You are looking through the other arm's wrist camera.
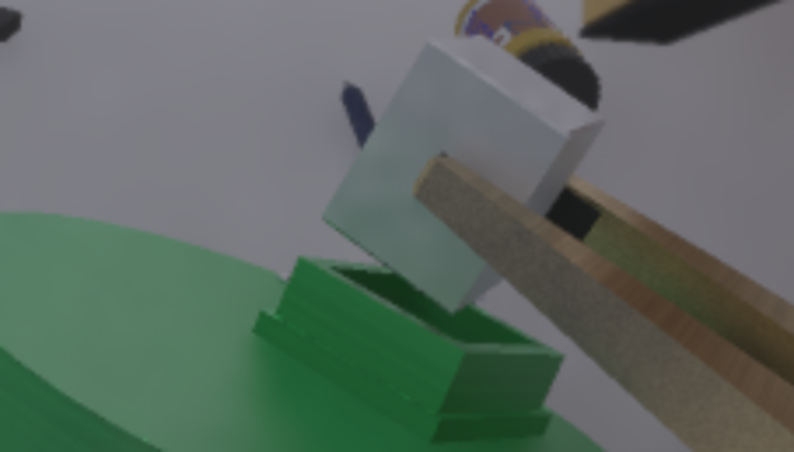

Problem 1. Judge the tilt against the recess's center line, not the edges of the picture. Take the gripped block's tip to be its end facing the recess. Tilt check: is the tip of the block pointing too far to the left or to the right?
left

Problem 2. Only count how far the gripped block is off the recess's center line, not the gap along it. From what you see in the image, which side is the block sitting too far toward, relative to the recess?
The left

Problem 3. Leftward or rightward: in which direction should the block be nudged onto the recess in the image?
Rightward

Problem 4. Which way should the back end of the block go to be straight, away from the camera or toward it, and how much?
Away from the camera, 9.7 degrees.

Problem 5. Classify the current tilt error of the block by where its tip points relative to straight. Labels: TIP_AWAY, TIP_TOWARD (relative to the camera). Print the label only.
TIP_AWAY

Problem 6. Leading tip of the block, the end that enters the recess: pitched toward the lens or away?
Away

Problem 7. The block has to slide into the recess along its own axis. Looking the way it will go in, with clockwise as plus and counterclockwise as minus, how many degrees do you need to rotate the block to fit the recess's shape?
+17.3°
